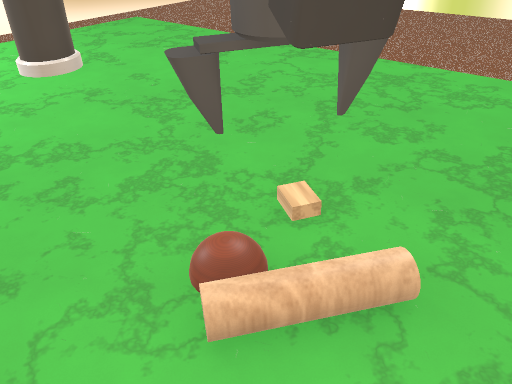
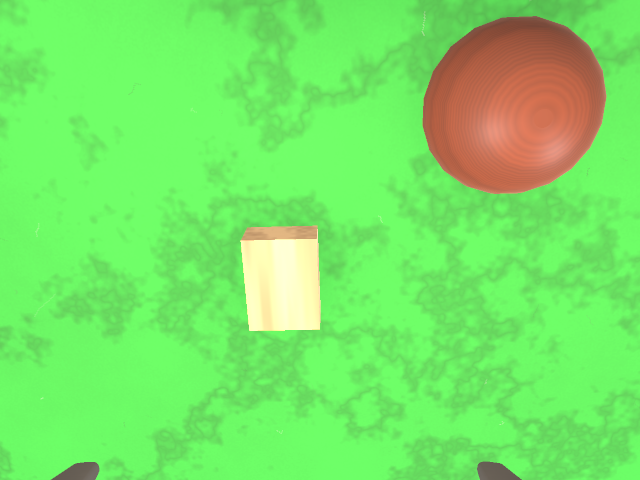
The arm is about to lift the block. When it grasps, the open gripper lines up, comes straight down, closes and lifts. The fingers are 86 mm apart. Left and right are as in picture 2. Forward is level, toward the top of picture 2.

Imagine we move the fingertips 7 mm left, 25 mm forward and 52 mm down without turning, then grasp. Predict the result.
It's held firmly, and lifts cleanly.

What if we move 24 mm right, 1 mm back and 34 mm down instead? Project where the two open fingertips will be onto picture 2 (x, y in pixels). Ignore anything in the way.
(231, 378) and (524, 377)
